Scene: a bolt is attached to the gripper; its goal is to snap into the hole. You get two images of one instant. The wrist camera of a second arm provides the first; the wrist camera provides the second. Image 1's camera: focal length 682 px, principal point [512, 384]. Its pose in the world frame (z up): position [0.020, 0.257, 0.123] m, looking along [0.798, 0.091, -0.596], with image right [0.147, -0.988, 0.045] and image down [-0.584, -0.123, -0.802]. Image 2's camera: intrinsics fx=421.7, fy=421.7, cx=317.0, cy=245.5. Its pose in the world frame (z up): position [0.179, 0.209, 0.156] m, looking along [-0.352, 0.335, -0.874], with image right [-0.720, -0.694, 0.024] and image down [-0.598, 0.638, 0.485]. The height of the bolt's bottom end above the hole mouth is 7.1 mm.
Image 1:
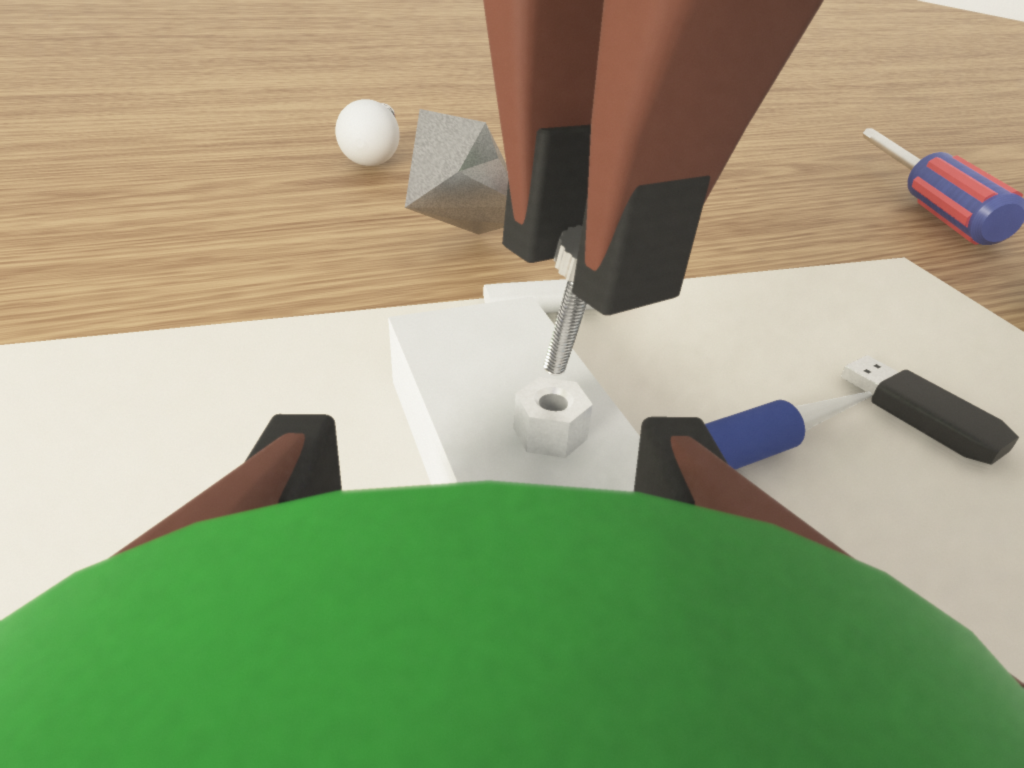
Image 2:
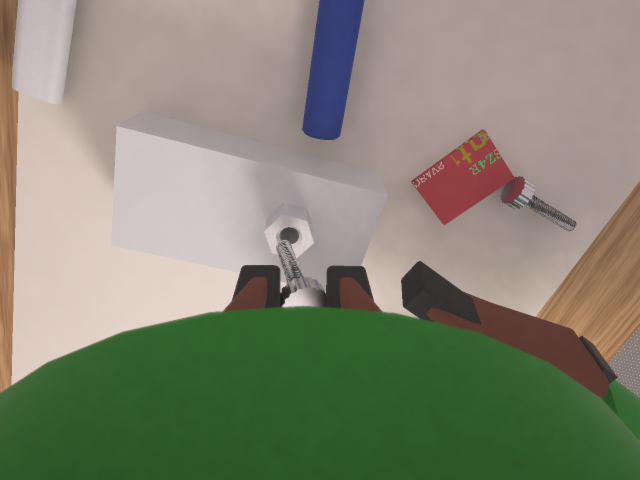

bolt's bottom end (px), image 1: [554, 367]
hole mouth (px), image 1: [553, 398]
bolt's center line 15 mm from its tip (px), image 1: [570, 315]
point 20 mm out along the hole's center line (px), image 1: [562, 320]
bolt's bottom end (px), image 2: [283, 246]
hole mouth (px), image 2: [289, 237]
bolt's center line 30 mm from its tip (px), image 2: [303, 302]
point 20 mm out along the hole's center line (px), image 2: [286, 269]
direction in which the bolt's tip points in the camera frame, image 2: [-0.24, -0.47, 0.85]
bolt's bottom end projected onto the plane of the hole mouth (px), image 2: [284, 235]
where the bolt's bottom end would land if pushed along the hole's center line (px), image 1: [551, 394]
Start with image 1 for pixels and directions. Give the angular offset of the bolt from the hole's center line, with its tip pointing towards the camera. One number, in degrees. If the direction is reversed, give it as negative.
-9.6
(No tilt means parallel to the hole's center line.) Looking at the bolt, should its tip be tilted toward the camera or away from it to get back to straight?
toward
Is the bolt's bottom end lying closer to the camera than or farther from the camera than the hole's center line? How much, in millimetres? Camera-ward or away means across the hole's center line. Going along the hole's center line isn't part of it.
farther, 1.5 mm
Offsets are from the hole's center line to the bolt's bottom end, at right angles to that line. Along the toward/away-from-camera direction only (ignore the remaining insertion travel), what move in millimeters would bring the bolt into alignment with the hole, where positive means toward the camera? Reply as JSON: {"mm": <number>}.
{"mm": 1.5}
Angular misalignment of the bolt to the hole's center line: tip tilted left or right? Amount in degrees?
left, 8.2 degrees
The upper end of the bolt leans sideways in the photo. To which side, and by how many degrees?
Right, 8.2°
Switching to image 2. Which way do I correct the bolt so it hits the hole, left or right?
right
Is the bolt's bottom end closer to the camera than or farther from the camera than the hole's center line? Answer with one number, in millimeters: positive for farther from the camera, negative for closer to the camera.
-0.4
